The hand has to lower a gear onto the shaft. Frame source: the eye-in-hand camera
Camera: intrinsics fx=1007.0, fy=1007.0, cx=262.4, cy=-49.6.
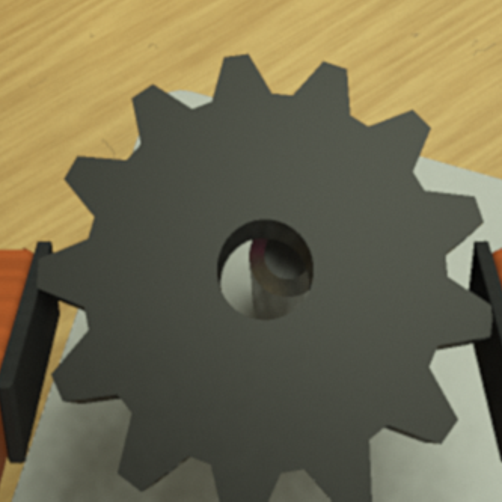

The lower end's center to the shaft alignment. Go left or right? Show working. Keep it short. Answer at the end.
Lower end at [265, 283], shaft at [288, 254]
Gap along the axis ≈ 7.1 mm
Pushed straight on, it lands at [264, 289]
Its miss has a component of 23.3 px left
Scale that way ≈ 7.78 px/mm
Offset = 23.3 / 7.78 = 3.0 mm
=> right
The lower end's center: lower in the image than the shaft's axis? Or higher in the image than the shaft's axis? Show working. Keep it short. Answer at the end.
Lower end at [265, 283], shaft at [288, 254]
Gap along the axis ≈ 7.1 mm
Pushed straight on, it lands at [264, 289]
Its miss has a component of 35.7 px down in the image
Scale that way ≈ 8.11 px/mm
Offset = 35.7 / 8.11 = 4.4 mm
=> lower
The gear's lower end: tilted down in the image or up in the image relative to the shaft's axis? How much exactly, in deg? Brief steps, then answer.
Lower end at [265, 283]
10 mm back along its center line: [265, 271]
If it were straight, that would be at [265, 273]
The difference has a component of 1.2 px up in the image
At about 9.29 px/mm, that's 1.2 / 9.29 = 0.1 mm
Its back end leans asin(0.1 / 10) = 1° that way, so its lower end points down in the image
=> down, 1°
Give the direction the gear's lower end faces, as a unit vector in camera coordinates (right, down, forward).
[0.00, 0.43, 0.90]
